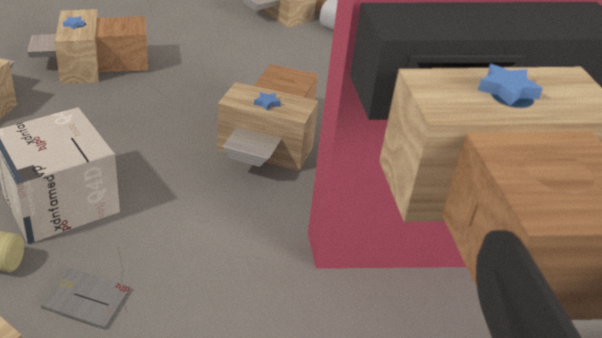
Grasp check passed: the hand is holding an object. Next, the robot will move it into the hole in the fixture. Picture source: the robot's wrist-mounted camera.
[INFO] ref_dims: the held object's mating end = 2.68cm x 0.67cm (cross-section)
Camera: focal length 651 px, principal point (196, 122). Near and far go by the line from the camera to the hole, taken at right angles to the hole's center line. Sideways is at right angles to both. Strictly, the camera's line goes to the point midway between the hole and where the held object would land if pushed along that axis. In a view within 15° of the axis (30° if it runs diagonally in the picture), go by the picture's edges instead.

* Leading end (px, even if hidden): (450, 77)
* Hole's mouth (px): (463, 75)
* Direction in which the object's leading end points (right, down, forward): [-0.03, -0.59, 0.81]
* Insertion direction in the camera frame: [-0.01, -0.55, 0.84]
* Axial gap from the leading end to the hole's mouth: 6 mm
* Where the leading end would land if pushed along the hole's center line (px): (444, 68)
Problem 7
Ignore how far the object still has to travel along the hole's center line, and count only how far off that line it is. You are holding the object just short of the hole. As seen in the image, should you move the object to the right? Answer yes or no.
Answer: Yes
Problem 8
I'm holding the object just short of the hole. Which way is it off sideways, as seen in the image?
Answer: Left.
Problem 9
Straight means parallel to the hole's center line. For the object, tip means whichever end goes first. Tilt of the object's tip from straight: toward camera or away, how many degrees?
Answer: Toward, 2°
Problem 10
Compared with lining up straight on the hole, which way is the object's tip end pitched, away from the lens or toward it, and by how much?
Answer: Toward the lens, 2°
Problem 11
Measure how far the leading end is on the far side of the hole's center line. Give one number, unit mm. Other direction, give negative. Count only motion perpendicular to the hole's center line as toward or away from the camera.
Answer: -7
